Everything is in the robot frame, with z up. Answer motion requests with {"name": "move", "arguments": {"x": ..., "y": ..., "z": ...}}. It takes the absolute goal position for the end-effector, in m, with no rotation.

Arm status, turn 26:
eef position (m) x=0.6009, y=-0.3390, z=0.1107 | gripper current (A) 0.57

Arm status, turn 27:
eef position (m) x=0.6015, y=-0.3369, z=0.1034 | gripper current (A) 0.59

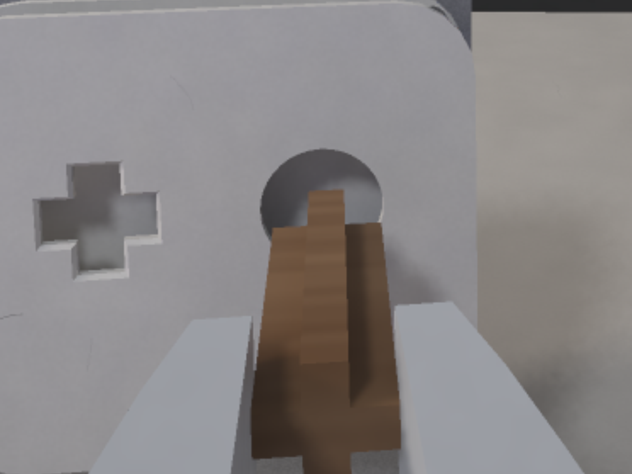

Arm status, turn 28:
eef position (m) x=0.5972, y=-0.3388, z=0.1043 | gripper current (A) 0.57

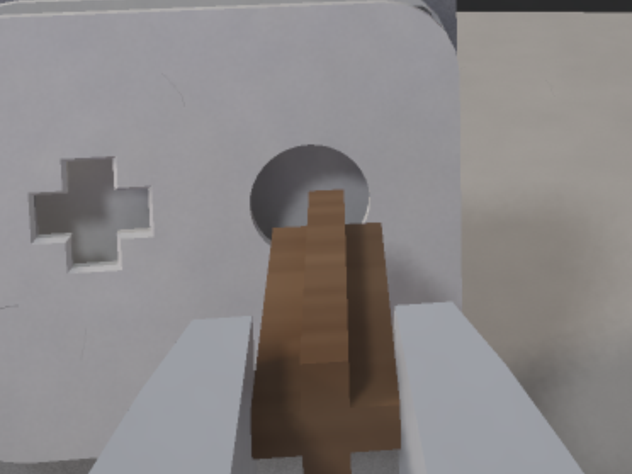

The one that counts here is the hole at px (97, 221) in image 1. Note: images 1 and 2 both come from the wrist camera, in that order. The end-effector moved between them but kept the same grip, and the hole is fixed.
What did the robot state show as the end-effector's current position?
x=0.5972, y=-0.3388, z=0.1043
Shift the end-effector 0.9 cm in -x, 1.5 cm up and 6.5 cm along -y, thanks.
{"name": "move", "arguments": {"x": 0.5882, "y": -0.4038, "z": 0.1193}}
